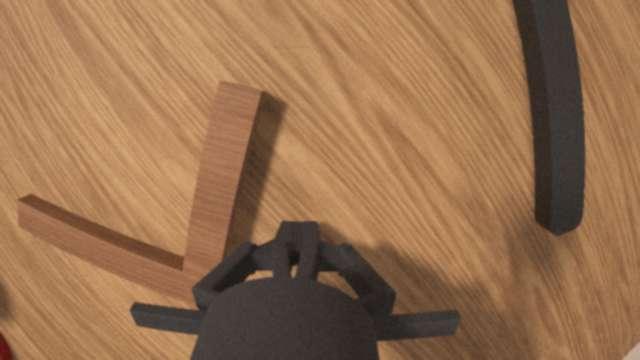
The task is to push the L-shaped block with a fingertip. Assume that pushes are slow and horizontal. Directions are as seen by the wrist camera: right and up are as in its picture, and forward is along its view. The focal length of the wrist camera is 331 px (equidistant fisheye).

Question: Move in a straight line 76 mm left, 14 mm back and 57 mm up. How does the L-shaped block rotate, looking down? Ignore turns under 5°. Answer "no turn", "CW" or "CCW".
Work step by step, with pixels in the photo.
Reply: The push goes from [299, 228] to [156, 121].
In the photo, it goes mostly left.
The center of mass is at [143, 227].
The push's line passes above the center of mass.
Pushing left, above the center of mass, turns it counterclockwise.
Answer: CCW
